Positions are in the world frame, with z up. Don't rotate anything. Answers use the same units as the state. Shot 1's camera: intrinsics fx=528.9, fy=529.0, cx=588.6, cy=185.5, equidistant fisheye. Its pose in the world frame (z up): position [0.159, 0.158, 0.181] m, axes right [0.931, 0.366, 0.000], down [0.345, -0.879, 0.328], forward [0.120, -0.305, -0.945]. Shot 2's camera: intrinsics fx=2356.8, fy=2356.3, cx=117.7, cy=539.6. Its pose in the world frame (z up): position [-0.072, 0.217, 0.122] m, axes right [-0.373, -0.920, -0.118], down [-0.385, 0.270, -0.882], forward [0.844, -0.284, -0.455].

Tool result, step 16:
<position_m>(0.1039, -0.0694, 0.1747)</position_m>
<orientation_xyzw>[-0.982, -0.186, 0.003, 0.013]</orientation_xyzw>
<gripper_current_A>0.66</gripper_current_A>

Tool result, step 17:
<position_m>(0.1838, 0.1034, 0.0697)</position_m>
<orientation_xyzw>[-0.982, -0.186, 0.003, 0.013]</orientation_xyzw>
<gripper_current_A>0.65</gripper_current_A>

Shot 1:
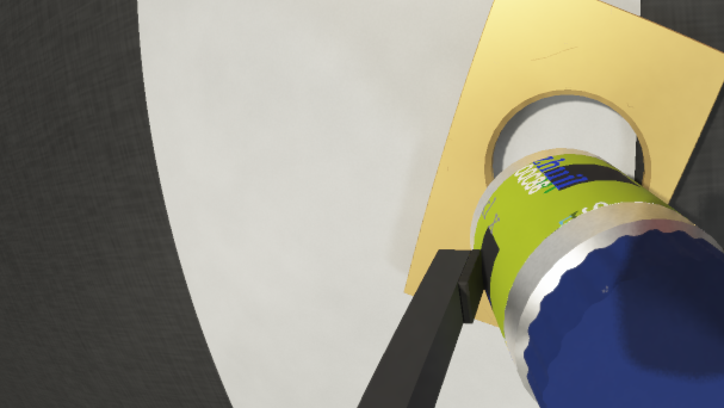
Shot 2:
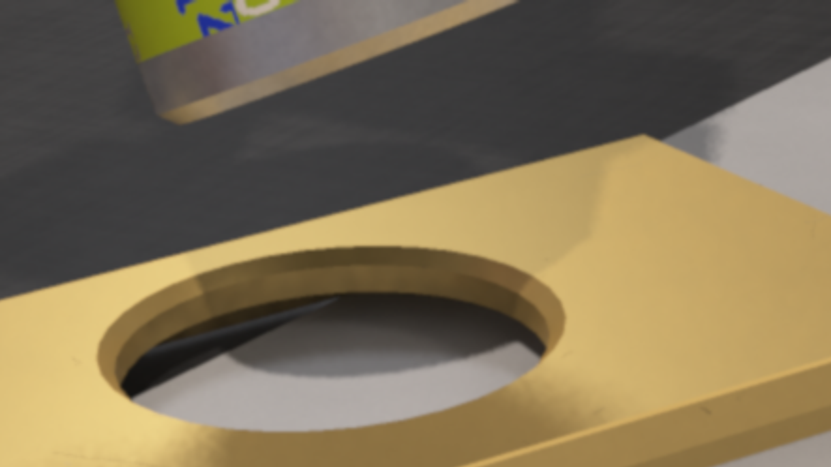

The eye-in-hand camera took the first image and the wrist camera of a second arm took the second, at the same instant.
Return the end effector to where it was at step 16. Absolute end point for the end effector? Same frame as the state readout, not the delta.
(0.1039, -0.0694, 0.1747)
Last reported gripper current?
0.65 A
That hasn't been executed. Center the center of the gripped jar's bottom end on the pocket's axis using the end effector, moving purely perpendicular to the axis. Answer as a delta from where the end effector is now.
(0.0001, 0.0069, 0.0000)
